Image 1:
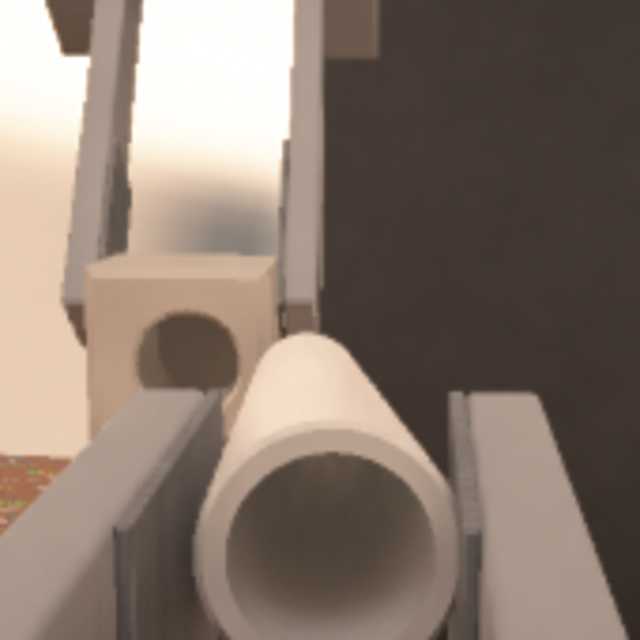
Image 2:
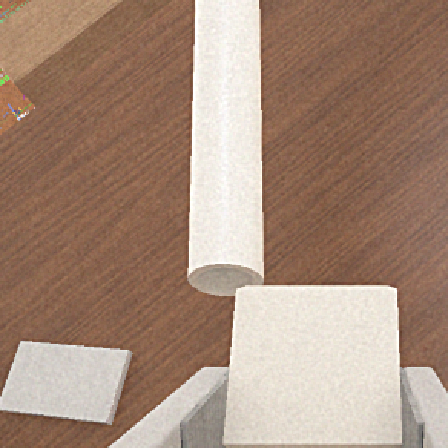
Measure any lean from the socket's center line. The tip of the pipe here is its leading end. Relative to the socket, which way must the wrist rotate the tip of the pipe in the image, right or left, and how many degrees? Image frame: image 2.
Left, 4.1 degrees

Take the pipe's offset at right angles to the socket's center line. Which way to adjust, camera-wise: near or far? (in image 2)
Near.

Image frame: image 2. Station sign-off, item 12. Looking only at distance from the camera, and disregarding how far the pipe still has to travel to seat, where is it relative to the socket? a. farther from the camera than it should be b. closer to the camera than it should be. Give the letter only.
a

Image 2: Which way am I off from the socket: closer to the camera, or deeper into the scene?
Deeper into the scene.

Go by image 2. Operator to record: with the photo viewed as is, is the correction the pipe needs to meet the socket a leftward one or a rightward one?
Rightward

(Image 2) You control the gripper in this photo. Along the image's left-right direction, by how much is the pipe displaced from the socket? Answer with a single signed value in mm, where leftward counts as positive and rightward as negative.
+20.1 mm

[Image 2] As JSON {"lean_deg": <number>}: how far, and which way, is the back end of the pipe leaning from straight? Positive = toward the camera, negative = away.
{"lean_deg": 4.3}

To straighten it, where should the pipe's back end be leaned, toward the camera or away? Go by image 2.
It should be leaned away from the camera.
